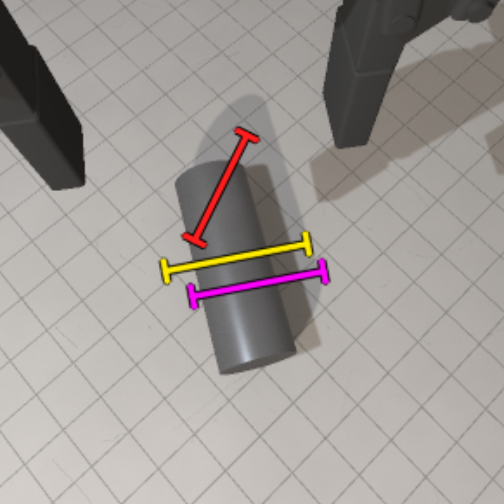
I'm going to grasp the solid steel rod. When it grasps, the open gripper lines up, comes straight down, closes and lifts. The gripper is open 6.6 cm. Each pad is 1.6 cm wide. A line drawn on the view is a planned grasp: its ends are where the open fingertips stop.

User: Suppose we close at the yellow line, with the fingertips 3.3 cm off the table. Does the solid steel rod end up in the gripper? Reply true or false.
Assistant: false
